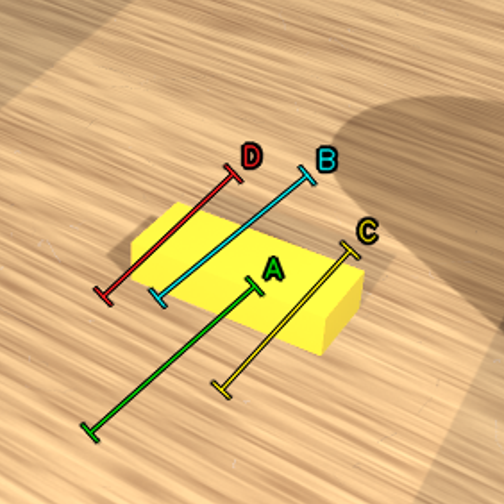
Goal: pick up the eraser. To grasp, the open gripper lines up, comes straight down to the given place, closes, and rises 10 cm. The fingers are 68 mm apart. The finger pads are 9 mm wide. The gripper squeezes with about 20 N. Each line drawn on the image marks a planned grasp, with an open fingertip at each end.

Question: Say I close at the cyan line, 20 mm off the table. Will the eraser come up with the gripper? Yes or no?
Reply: No
